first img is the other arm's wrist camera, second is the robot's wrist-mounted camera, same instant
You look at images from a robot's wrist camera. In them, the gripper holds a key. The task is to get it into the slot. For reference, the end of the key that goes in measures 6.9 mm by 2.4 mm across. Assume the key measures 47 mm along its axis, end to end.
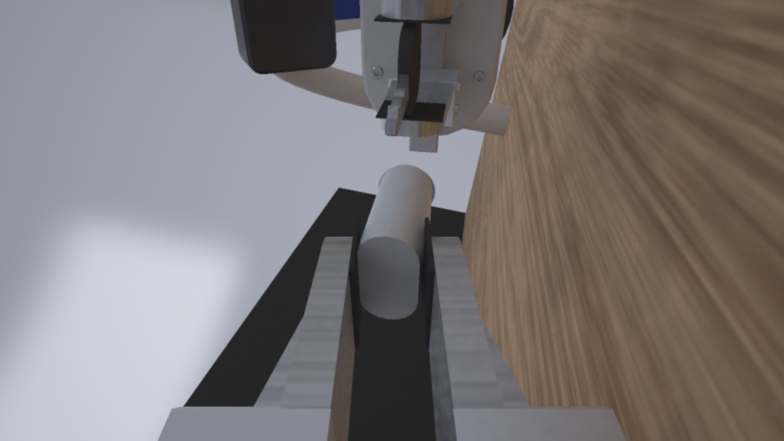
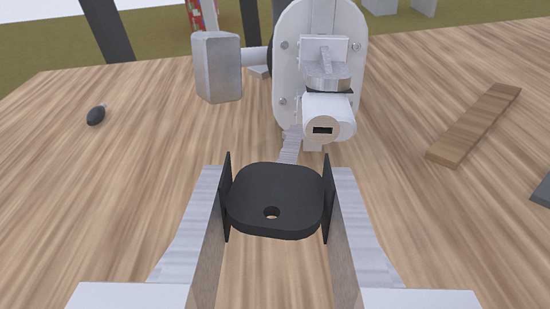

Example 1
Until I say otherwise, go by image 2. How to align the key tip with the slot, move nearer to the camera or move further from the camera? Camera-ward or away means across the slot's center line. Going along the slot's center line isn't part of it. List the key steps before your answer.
Image 2: leading end at (293, 127), slot at (322, 130)
Image 1: leading end at (389, 130), slot at (406, 190)
Let g be the gap along the axis, d the offset away from image 2's camera, and s the offset to the right in image 2
s ≈ -10.4 mm
In image 2 it looks -2.4 mm out along the axis: 0.53 g + 0.85 d + 0.07 s = -2.4
In image 1 it looks -6.9 mm across the axis (right is positive): 1.0 d + 0.06 s = -6.9
Solving: g = 6.9 mm, d = -6.3 mm
Answer: further
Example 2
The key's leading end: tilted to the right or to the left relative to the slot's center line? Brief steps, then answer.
Leading end at (293, 127)
30 mm back along its center line: (279, 184)
If it were straight, that would be at (293, 185)
The difference has a component of 13.3 px to the left
At about 3.71 px/mm, that's 13.3 / 3.71 = 3.6 mm
Its tail end leans asin(3.6 / 30) = 7° that way, so its leading end points to the right
Answer: right
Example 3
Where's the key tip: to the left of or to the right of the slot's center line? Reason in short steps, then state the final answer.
Leading end at (293, 127), slot at (322, 130)
Gap along the axis ≈ 7.0 mm
Pushed straight in, it lands at (293, 117)
Its miss has a component of 28.3 px to the left
Scale that way ≈ 2.72 px/mm
Offset = 28.3 / 2.72 = 10.4 mm
Answer: left
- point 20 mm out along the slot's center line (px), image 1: (416, 150)
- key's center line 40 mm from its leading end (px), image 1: (412, 58)
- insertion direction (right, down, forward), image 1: [-0.16, 0.58, -0.80]
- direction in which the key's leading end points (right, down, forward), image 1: [-0.16, 0.67, -0.72]
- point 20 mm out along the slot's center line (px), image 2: (327, 162)
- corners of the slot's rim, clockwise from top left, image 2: (313, 126), (332, 127), (332, 133), (312, 133)
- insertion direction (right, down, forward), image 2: [0.05, -0.59, 0.81]
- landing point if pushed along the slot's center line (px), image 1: (384, 143)
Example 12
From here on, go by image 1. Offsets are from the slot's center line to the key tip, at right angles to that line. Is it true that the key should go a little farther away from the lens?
Yes
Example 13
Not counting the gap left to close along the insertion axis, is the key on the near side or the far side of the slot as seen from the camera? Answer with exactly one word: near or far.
near
